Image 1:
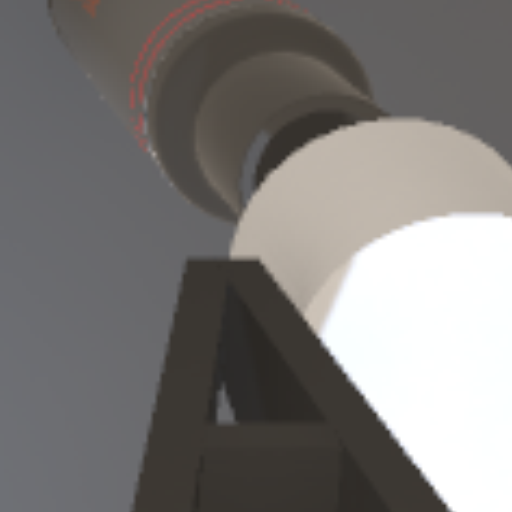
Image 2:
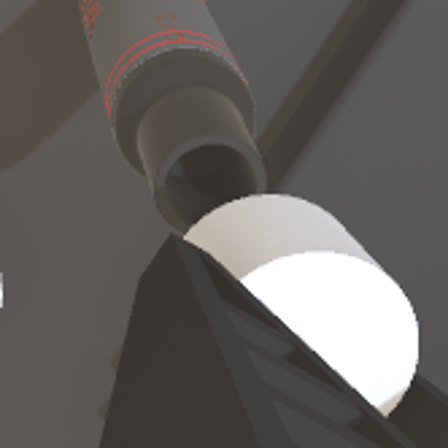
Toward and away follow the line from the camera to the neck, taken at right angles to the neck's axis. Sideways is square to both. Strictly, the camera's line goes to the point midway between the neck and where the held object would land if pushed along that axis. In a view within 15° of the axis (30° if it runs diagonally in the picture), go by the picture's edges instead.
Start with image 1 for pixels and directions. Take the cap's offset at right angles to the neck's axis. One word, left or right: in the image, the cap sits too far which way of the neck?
left

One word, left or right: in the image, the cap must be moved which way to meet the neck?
right

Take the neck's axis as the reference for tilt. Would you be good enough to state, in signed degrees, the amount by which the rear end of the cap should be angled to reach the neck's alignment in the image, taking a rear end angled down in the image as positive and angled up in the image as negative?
-6°
